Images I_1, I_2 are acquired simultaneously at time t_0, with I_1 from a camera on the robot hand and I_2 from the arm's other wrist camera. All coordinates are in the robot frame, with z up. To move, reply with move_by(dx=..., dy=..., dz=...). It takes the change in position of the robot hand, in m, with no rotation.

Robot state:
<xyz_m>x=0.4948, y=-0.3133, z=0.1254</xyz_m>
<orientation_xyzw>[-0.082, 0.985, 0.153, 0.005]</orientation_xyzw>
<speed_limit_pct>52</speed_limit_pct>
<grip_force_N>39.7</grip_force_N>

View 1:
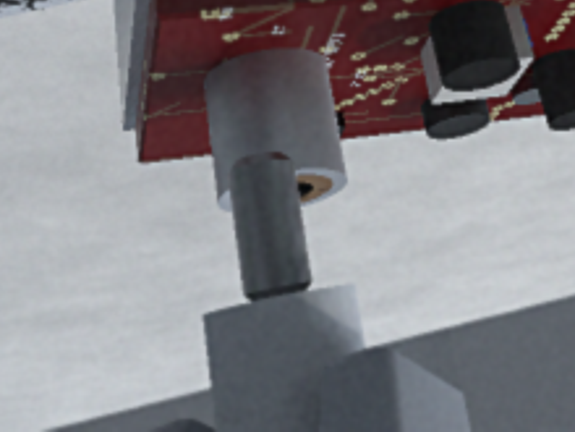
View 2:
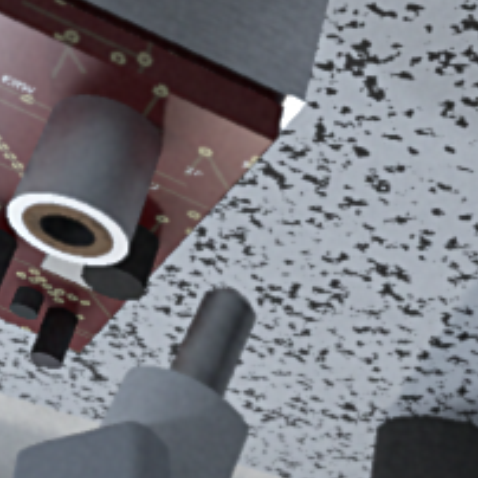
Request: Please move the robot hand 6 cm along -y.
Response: move_by(dx=0.0000, dy=-0.0600, dz=0.0000)
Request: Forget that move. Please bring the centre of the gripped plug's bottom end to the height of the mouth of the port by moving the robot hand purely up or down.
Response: move_by(dx=0.0000, dy=0.0000, dz=-0.0020)
